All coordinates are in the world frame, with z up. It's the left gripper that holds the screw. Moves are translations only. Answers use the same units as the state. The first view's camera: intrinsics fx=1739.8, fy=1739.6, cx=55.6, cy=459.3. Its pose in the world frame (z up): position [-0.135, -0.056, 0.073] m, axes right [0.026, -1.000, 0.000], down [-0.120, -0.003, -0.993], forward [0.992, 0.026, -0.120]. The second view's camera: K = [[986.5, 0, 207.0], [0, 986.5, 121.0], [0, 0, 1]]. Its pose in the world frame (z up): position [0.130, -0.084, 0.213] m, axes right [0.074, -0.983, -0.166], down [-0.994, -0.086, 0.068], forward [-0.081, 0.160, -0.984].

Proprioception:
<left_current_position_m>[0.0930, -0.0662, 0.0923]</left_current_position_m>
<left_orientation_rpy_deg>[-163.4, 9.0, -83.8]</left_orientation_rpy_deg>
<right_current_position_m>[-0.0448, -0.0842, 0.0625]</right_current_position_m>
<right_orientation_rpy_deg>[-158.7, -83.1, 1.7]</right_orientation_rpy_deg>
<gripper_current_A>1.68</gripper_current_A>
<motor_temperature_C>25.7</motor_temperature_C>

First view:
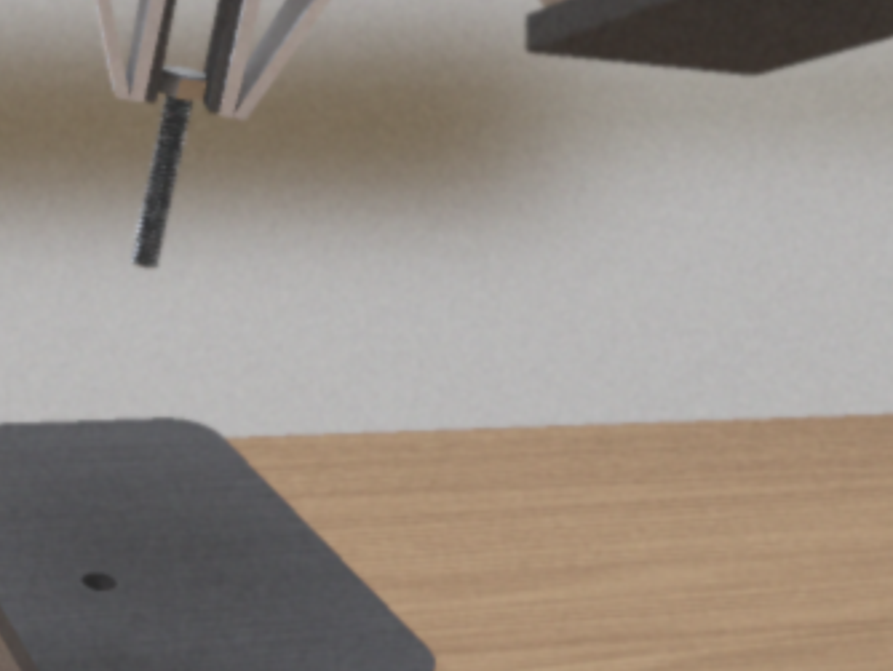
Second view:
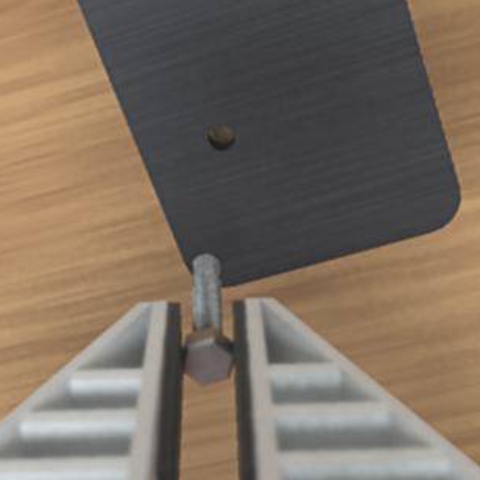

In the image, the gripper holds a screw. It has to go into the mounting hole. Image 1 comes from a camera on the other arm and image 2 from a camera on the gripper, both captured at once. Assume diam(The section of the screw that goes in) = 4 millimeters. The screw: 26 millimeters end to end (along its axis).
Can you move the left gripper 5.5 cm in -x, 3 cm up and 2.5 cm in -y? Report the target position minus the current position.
[-0.0550, -0.0250, 0.0300]

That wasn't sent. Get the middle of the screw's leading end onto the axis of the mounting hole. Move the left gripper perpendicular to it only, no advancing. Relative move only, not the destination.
[0.0000, 0.0000, 0.0000]

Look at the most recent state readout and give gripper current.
1.68 A
